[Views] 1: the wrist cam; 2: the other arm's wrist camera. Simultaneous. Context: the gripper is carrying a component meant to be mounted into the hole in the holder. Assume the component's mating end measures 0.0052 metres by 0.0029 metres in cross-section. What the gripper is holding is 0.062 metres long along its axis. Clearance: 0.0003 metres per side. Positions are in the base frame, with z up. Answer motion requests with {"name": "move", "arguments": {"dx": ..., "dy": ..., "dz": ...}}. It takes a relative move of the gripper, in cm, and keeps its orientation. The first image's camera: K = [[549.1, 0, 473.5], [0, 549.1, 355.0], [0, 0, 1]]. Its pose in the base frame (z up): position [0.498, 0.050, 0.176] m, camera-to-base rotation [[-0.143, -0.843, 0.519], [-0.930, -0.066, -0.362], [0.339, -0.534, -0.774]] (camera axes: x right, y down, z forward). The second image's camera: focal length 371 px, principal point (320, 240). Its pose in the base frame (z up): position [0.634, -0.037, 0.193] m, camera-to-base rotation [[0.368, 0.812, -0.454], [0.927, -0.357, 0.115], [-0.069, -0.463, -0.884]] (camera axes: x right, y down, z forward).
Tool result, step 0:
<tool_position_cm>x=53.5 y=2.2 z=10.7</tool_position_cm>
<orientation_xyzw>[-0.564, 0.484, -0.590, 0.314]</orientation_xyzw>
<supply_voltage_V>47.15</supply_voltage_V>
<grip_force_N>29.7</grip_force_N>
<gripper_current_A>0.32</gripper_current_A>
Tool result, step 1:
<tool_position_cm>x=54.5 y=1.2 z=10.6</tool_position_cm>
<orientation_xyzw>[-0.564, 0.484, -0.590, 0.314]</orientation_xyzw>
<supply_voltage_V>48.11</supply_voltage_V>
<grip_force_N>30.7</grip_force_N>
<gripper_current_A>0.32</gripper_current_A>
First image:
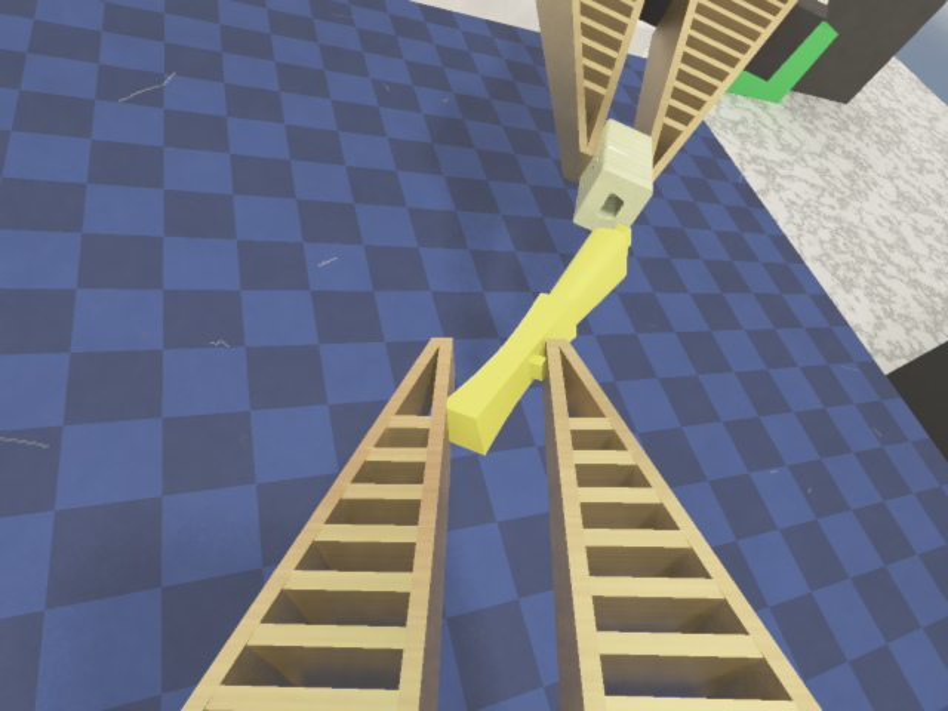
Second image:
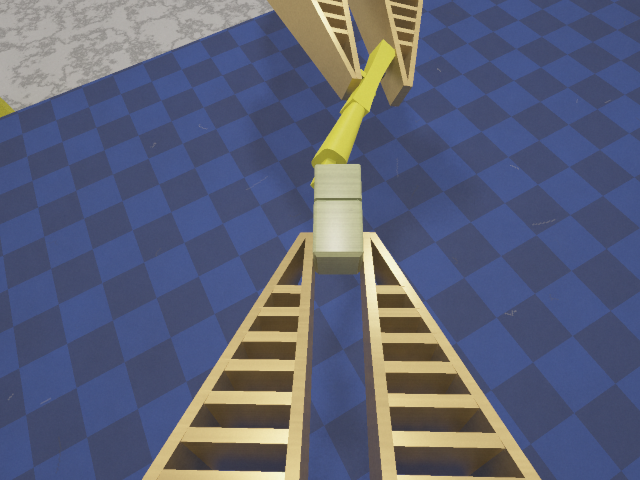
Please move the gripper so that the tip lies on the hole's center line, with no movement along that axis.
{"name": "move", "arguments": {"dx": 0.2, "dy": 0.5, "dz": 0.4}}

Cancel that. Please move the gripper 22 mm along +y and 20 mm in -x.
{"name": "move", "arguments": {"dx": -2.0, "dy": 2.2, "dz": 0.0}}

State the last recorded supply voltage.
48.11 V
